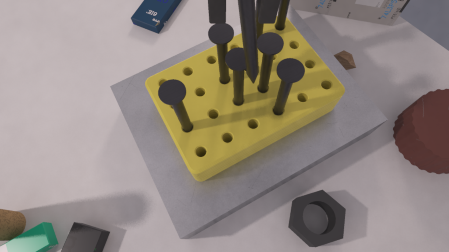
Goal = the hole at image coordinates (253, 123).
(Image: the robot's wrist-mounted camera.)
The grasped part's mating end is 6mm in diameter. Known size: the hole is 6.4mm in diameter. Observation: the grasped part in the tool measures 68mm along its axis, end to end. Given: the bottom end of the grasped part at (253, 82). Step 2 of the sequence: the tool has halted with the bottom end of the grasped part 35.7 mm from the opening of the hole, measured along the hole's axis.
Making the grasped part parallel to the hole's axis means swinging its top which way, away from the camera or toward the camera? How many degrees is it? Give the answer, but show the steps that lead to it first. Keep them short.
Bottom at (253, 82)
30 mm back along its center line: (249, 39)
If it were straight, that would be at (257, 44)
The difference has a component of 4.7 px away from the camera
At about 2.04 px/mm, that's 4.7 / 2.04 = 2.3 mm
Its top leans asin(2.3 / 30) = 4° that way, so its bottom points toward the camera
So: Toward, 4°
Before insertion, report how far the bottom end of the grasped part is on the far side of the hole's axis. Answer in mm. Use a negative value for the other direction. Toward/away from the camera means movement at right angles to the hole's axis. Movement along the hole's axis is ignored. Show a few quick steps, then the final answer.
Bottom at (253, 82), hole at (253, 123)
Gap along the axis ≈ 35.7 mm
Pushed straight in, it lands at (250, 112)
Its miss has a component of 10.4 px away from the camera
Scale that way ≈ 1.51 px/mm
Offset = 10.4 / 1.51 = 6.9 mm
So: 6.9
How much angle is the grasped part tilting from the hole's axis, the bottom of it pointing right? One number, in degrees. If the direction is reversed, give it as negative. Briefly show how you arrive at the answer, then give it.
Bottom at (253, 82)
30 mm back along its center line: (249, 39)
If it were straight, that would be at (257, 44)
The difference has a component of 8.0 px left
At about 2.48 px/mm, that's 8.0 / 2.48 = 3.2 mm
Its top leans asin(3.2 / 30) = 6° that way, so its bottom points right
So: 6
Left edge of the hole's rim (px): (248, 122)
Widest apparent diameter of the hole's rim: 11 px
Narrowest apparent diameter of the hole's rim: 10 px
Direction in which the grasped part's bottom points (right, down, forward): [0.14, 0.45, 0.88]
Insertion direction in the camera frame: [0.05, 0.37, 0.93]
